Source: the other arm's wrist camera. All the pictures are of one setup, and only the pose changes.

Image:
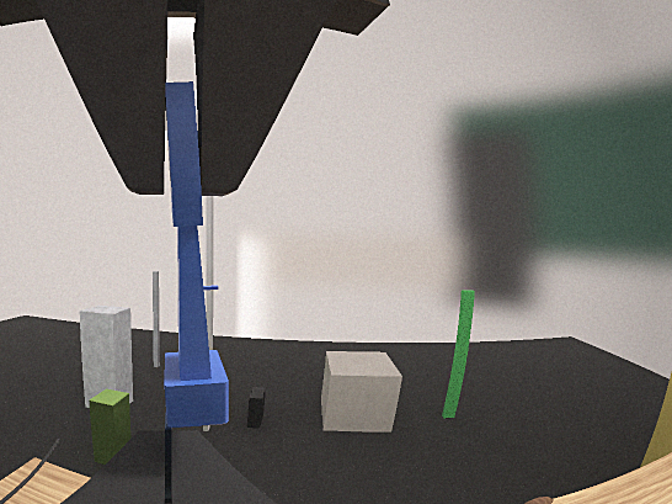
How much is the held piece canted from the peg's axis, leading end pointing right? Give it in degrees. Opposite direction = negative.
3.3
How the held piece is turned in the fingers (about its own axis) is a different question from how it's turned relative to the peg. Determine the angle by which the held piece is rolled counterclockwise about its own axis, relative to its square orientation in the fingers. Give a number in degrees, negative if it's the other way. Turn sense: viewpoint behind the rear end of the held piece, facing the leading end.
0.0
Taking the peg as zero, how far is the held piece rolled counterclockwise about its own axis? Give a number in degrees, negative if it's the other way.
0.0
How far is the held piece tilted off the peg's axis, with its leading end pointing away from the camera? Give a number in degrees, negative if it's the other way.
0.6
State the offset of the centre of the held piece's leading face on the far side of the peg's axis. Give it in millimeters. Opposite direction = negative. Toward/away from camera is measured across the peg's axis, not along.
0.9
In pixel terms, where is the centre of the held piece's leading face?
(195, 405)
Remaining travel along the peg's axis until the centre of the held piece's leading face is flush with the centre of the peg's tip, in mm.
2.8 mm

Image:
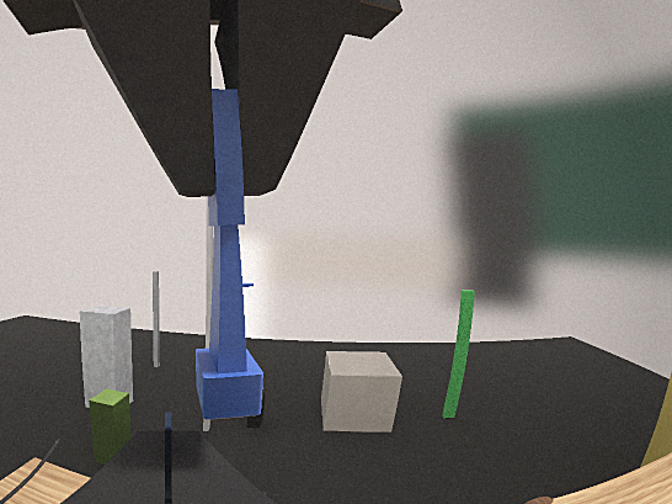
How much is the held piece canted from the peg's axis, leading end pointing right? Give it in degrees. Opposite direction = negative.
2.0
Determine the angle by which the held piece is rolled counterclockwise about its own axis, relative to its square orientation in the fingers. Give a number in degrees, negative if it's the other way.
1.0
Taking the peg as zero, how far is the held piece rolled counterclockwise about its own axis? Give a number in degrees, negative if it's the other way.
1.0
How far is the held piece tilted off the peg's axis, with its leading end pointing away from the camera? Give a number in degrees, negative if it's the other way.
-0.4
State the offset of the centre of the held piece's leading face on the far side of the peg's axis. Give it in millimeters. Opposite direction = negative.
4.0
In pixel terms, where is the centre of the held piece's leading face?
(225, 399)
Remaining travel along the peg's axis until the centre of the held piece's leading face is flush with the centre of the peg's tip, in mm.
2.9 mm

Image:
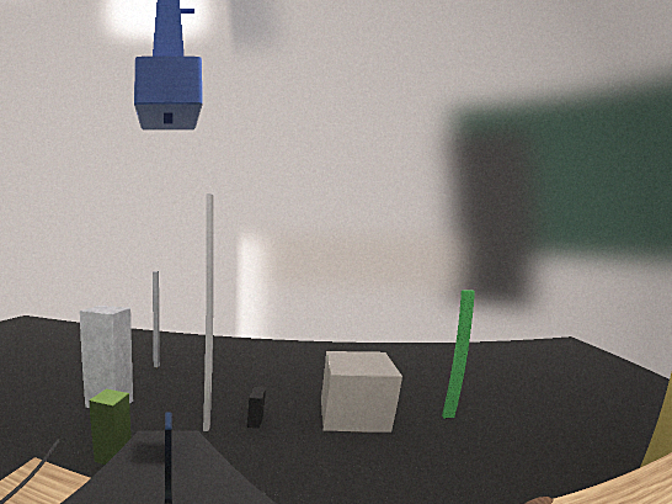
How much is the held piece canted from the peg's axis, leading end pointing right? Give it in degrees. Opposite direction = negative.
0.0
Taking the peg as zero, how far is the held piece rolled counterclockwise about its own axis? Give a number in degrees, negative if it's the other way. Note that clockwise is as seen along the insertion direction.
0.0
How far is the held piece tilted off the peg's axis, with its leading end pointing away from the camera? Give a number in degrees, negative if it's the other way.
0.0
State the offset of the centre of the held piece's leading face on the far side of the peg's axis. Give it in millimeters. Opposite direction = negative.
0.0
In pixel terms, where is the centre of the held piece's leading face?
(168, 118)
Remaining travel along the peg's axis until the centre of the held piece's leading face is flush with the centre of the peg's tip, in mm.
58.3 mm

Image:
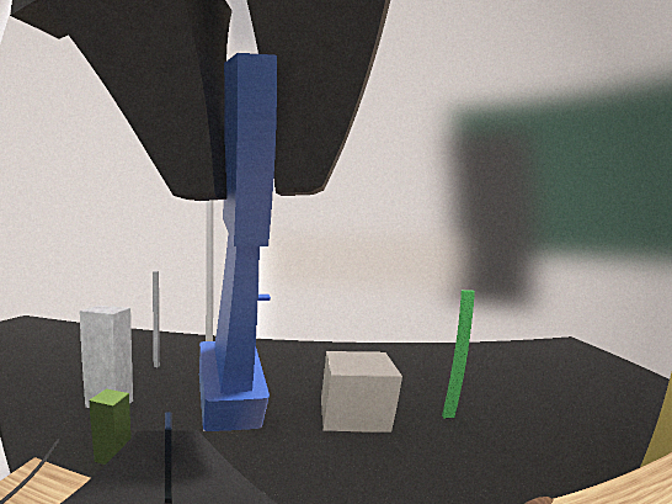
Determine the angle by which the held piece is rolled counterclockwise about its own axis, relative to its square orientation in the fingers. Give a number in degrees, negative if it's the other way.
23.3
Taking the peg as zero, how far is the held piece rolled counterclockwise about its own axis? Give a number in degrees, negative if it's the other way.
-1.2
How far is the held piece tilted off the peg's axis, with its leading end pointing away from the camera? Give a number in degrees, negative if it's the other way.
19.5
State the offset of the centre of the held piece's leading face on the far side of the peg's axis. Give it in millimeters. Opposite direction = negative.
1.6
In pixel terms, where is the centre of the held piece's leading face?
(228, 399)
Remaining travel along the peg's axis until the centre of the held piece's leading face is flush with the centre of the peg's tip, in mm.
4.1 mm
